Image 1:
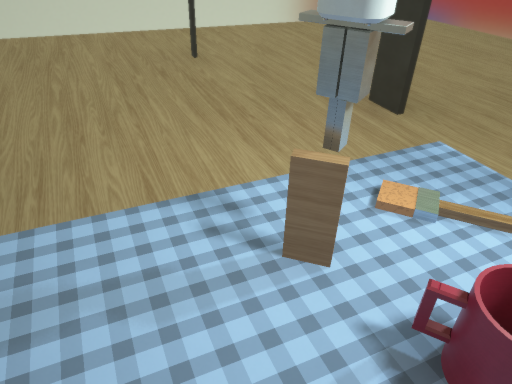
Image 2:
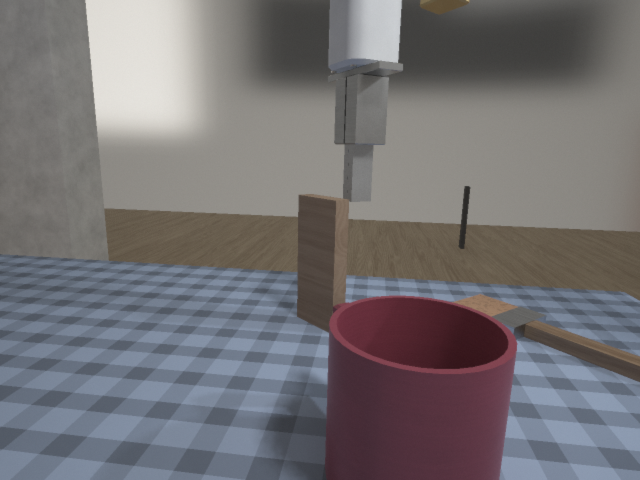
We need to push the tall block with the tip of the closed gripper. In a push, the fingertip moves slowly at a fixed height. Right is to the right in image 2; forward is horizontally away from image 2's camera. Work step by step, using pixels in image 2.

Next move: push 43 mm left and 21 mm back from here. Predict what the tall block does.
Center of mass: [321, 262]
Path: [356, 200] to [309, 202]
The push is 115 mm up, and the edge of the base is 8 mm past the center of mass.
Tipping takes table friction over about 0.1, and most tables have more.
Answer: It starts to tip over.
